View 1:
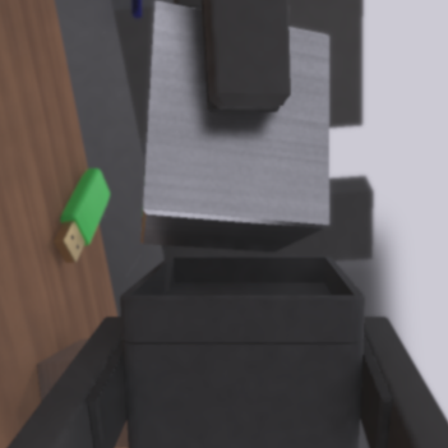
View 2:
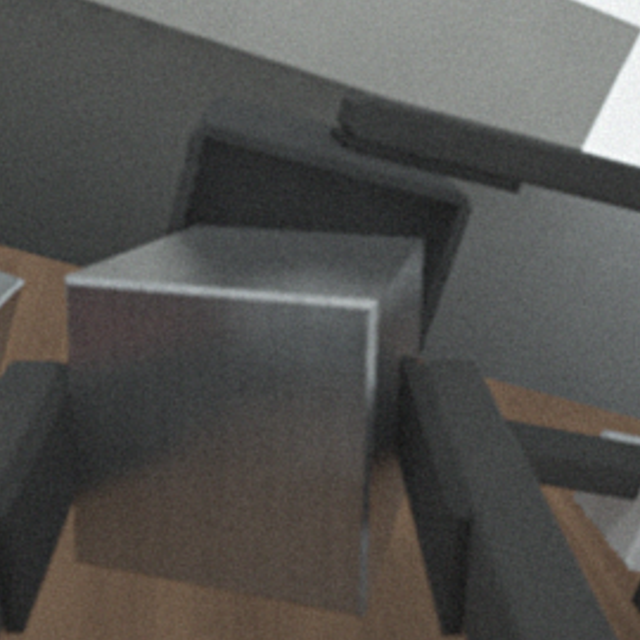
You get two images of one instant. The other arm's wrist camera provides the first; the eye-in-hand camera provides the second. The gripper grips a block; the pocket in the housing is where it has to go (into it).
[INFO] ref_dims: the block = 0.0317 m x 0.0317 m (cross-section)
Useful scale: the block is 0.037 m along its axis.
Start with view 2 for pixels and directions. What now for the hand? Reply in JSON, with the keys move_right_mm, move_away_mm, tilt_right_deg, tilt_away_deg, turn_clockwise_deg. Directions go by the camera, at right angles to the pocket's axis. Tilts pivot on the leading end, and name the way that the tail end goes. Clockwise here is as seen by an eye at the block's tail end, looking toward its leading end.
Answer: {"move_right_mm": -0.2, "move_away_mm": -4.9, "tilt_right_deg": 16, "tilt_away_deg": 8, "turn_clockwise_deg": 16}
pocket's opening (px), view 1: (246, 272)
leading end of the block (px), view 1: (223, 237)
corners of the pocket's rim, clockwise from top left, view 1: (129, 295), (173, 257), (325, 257), (354, 295)
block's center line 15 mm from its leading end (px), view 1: (225, 164)
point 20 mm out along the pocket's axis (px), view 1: (245, 174)
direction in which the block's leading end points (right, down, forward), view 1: [-0.02, 0.99, -0.14]
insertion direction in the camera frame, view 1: [0.00, 0.98, 0.17]
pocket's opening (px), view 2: (297, 292)
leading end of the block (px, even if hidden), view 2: (304, 343)
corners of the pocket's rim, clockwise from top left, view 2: (204, 135), (460, 205), (380, 433), (144, 374)
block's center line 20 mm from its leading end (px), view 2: (261, 389)
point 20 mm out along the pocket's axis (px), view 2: (302, 345)
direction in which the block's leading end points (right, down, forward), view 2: [0.30, -0.18, 0.94]
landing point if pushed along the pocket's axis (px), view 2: (302, 323)
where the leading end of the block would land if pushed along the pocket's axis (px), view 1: (224, 274)
